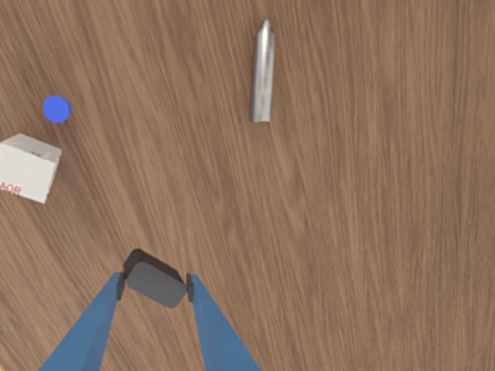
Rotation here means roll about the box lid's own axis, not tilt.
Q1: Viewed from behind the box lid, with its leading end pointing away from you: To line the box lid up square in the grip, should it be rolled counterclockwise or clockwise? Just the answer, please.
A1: counterclockwise
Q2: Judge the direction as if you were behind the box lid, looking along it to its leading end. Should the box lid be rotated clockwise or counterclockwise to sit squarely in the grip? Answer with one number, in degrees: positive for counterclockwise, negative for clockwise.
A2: 31
